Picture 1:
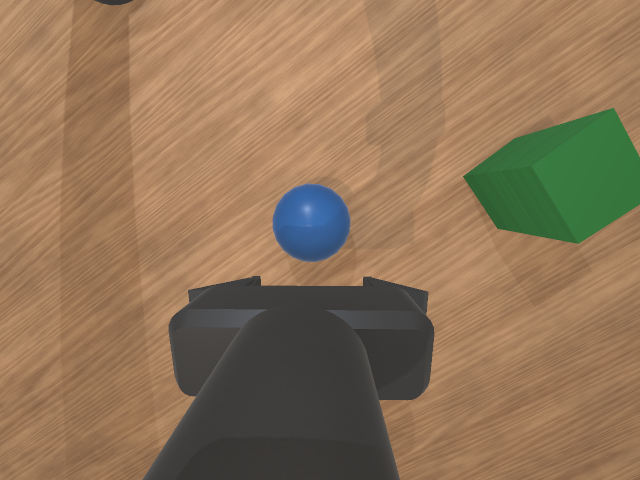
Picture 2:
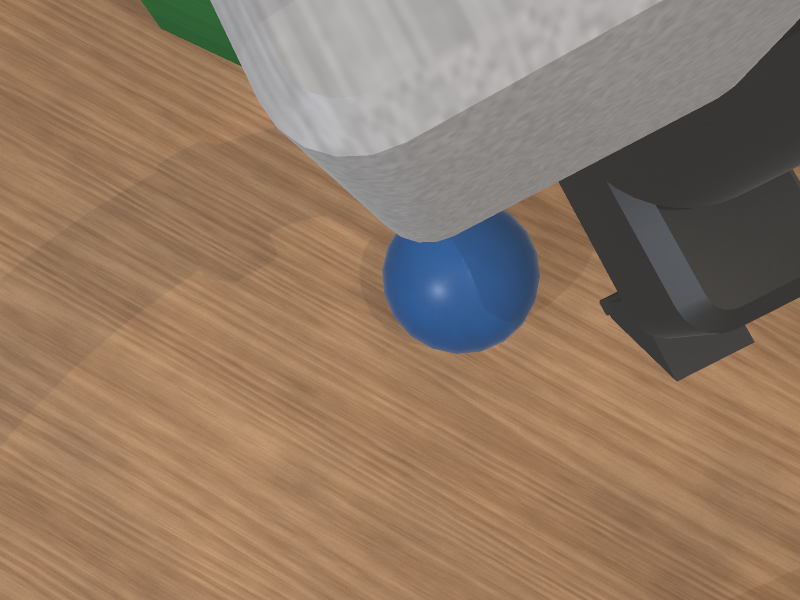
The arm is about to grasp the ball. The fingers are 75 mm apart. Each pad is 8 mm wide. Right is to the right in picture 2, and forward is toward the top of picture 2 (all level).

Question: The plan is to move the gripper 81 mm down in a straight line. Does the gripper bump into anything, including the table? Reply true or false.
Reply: true
